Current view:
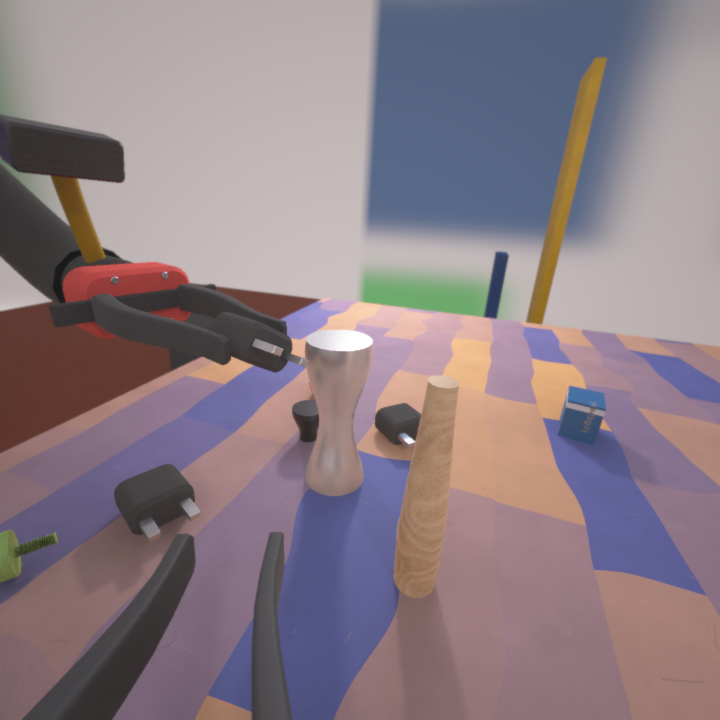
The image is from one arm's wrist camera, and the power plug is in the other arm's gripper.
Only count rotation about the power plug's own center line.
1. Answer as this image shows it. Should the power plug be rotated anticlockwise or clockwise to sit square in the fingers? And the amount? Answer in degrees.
anticlockwise, 32 degrees
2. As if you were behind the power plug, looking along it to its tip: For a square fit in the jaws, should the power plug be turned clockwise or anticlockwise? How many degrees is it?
clockwise, 32 degrees
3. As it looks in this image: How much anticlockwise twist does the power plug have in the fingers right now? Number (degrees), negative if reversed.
-32
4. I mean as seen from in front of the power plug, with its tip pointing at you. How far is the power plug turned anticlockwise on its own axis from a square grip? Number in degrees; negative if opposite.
-32
